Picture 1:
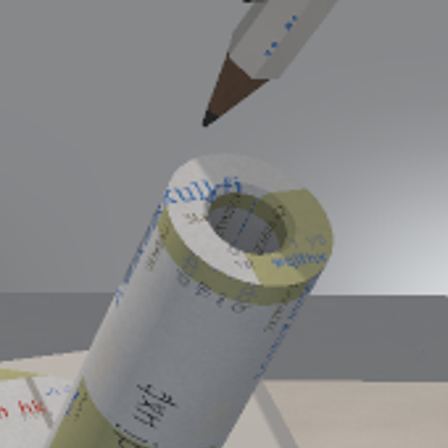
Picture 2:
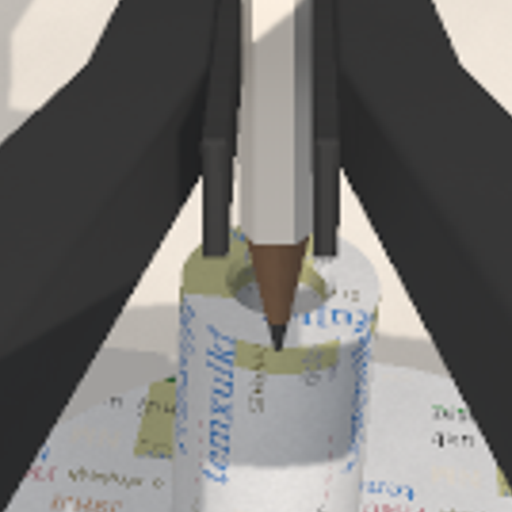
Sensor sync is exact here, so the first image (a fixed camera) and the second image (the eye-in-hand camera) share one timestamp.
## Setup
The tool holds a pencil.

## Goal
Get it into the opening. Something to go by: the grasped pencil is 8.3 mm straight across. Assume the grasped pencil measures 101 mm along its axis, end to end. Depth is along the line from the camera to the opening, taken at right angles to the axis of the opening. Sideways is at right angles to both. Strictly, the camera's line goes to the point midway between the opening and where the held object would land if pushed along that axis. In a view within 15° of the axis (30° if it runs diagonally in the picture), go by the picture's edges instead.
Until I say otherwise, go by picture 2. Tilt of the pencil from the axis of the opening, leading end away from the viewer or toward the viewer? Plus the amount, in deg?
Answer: toward, 8°
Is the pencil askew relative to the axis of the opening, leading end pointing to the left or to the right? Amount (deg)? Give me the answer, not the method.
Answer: right, 4°
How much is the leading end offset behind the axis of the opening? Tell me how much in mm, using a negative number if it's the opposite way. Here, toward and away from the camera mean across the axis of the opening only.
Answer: -15
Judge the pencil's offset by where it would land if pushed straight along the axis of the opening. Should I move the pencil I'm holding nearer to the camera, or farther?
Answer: I should move it farther.
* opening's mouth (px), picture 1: (250, 218)
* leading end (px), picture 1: (204, 124)
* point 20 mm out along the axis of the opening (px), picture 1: (309, 105)
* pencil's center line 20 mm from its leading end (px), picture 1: (278, 24)
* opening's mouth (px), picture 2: (280, 281)
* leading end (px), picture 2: (278, 348)
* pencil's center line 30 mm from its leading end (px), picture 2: (277, 85)
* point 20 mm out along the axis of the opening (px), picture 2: (290, 131)
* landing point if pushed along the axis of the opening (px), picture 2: (276, 366)
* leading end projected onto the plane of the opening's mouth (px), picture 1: (198, 137)
